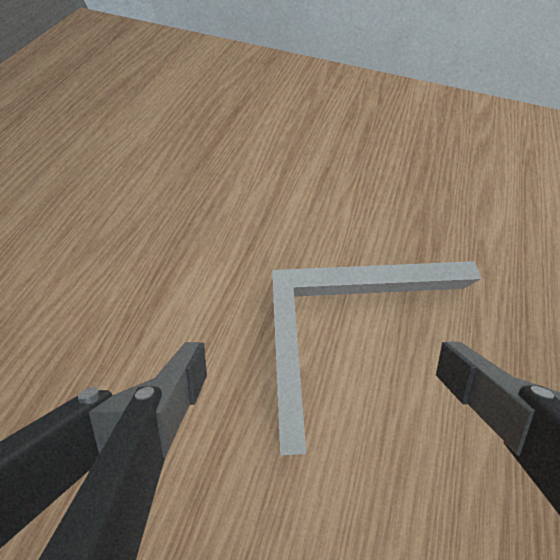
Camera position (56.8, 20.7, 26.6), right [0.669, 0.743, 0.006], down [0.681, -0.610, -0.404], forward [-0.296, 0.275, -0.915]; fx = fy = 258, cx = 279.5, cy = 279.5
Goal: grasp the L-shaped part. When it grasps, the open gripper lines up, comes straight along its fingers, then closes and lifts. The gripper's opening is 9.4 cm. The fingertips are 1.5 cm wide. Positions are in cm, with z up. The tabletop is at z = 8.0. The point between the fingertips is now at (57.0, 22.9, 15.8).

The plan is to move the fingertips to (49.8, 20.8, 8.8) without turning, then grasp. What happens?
A finger hits the L-shaped part on the way in.
